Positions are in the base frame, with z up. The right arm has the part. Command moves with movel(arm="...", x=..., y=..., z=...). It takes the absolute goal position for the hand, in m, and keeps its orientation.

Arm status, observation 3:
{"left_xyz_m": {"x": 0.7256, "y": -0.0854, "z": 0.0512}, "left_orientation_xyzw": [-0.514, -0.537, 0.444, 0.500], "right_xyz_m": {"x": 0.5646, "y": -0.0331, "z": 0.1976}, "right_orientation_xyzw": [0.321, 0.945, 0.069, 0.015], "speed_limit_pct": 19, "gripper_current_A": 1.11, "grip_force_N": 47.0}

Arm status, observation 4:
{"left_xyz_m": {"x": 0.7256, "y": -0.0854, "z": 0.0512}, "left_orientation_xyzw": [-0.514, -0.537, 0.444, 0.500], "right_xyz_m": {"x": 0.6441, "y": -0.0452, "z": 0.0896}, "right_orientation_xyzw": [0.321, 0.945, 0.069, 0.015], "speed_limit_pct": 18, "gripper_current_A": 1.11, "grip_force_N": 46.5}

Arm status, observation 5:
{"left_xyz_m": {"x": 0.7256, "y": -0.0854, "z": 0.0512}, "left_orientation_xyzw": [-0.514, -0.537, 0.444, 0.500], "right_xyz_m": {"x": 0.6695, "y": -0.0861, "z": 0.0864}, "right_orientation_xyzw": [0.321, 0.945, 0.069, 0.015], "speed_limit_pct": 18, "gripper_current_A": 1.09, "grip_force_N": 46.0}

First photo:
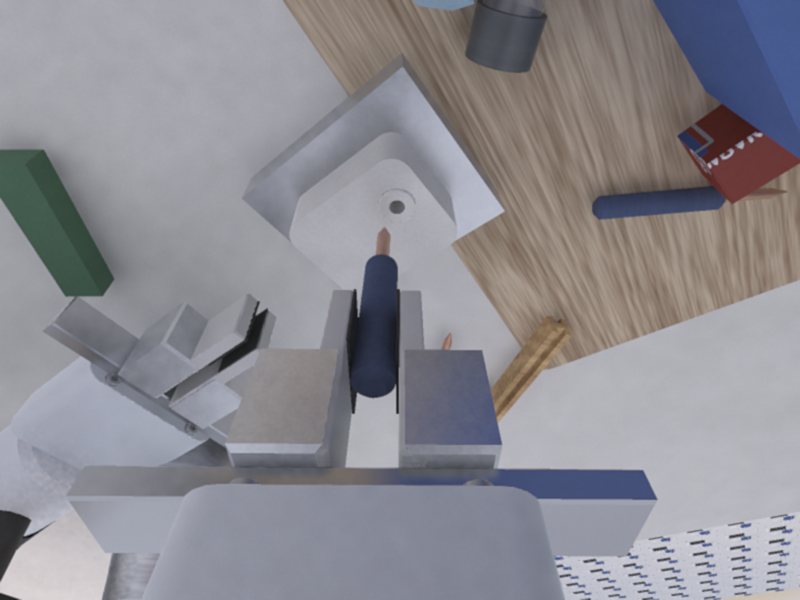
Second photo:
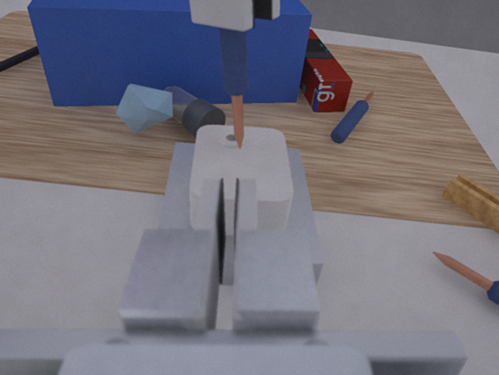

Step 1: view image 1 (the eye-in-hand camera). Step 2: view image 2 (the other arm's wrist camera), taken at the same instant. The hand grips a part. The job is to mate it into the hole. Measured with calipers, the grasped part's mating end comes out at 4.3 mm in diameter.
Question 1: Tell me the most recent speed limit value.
18%
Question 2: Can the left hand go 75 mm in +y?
movel(arm="left", x=0.7256, y=-0.0104, z=0.0512)
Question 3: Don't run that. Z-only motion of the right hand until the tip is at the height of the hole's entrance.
movel(arm="right", x=0.6695, y=-0.0861, z=0.0862)
